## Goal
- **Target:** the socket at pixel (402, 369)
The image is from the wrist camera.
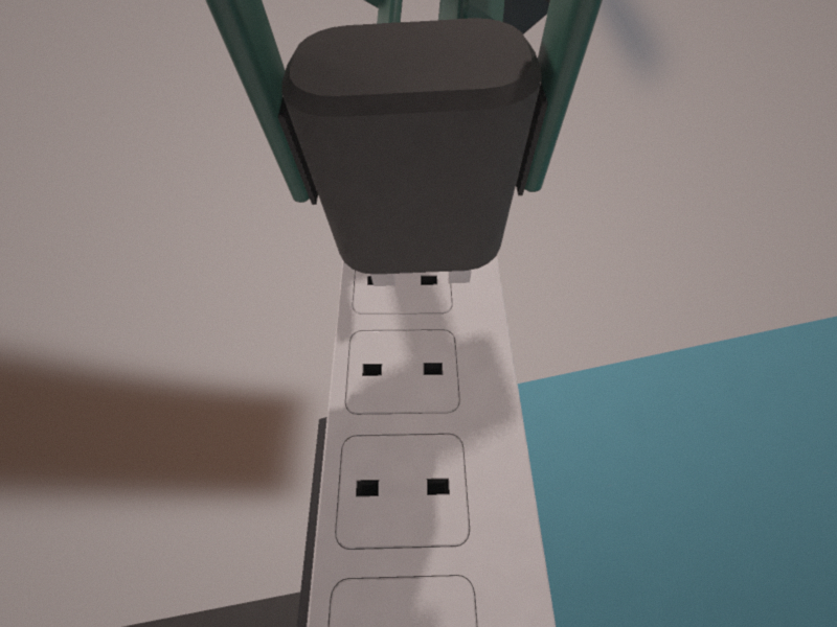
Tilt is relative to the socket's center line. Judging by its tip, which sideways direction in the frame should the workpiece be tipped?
Left

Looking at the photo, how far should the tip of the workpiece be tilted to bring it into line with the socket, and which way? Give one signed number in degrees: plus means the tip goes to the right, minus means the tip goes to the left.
-3°

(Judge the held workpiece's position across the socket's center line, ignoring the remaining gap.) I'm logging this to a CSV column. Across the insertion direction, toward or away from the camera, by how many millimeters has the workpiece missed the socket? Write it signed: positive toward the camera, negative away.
-15.1

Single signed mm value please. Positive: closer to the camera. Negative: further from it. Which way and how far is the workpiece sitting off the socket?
-15.1

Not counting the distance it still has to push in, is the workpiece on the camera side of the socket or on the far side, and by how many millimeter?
On the far side, 15.1 mm.

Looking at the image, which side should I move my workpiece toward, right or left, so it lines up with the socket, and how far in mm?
Left, 6.0 mm
